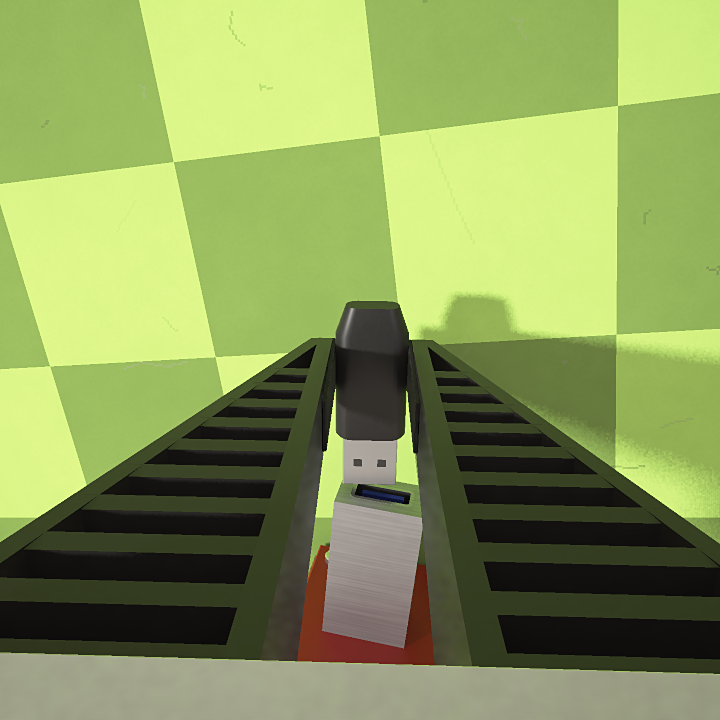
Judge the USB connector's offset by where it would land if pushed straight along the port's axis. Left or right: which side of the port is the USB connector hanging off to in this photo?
left
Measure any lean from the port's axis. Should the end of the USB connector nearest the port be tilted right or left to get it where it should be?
left
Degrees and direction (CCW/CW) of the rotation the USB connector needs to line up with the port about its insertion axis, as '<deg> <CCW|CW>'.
9 CW
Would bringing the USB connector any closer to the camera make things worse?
No
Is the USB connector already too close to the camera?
No
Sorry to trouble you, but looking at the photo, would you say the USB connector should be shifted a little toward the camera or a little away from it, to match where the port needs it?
toward
